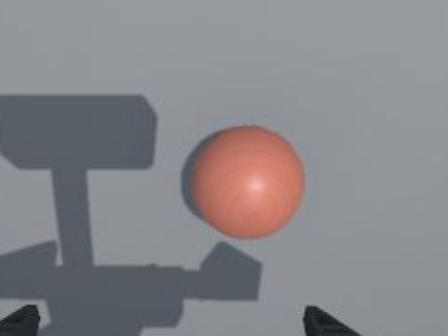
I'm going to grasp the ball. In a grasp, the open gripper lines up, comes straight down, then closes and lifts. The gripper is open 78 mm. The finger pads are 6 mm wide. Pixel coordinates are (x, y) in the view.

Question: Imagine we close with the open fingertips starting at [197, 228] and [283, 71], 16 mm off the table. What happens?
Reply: It's held firmly, and lifts cleanly.
